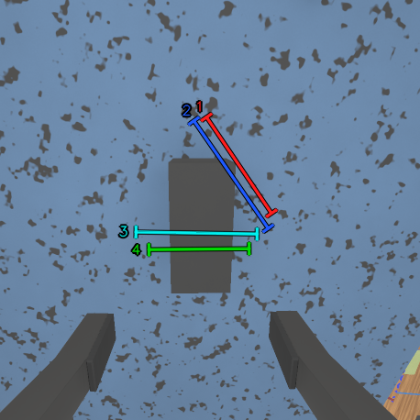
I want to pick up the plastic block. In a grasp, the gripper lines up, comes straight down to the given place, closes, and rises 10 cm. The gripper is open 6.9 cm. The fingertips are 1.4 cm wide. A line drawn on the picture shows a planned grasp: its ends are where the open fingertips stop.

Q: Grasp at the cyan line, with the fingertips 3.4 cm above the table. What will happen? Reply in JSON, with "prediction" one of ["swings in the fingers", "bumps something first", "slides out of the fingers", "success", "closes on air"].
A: {"prediction": "success"}
